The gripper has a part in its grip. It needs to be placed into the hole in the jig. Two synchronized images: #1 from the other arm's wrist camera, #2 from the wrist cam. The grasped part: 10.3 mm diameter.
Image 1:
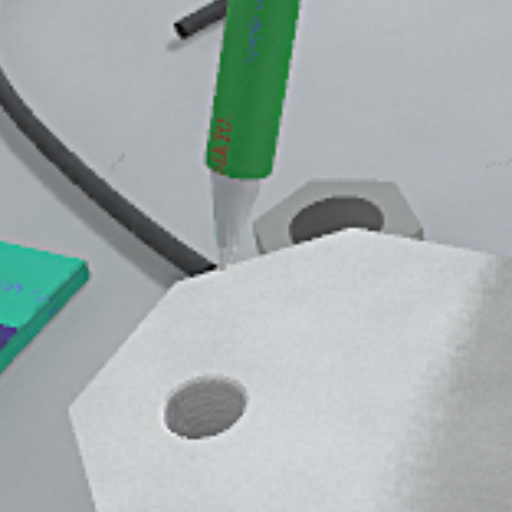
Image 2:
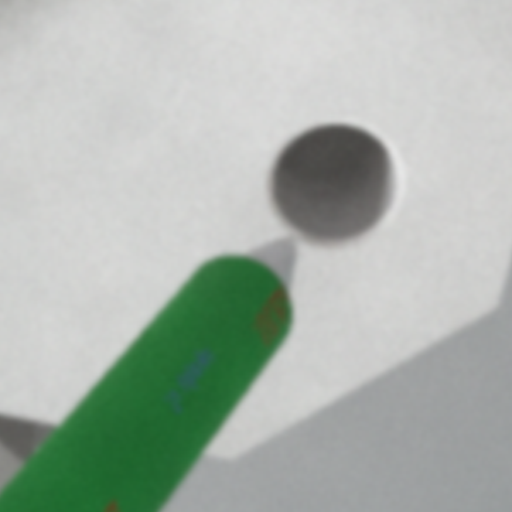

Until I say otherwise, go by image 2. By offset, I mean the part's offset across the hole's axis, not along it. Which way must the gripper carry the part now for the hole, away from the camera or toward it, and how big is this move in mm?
Away from the camera, 6 mm.
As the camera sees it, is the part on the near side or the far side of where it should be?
the near side
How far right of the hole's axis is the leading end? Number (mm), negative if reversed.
-5
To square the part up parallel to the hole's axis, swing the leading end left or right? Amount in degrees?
left, 21°
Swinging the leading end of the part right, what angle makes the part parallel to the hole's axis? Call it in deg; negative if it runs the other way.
-21
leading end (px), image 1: [222, 269]
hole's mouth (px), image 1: [203, 406]
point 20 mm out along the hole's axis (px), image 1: [180, 314]
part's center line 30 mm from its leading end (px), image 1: [250, 88]
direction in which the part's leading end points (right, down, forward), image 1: [-0.20, 0.90, 0.39]
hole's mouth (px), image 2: [335, 184]
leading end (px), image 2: [294, 237]
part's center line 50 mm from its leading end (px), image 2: [110, 467]
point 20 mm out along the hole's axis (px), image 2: [355, 250]
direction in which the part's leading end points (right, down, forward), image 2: [0.36, -0.30, 0.88]
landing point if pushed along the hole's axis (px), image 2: [273, 146]
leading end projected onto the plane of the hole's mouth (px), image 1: [252, 402]
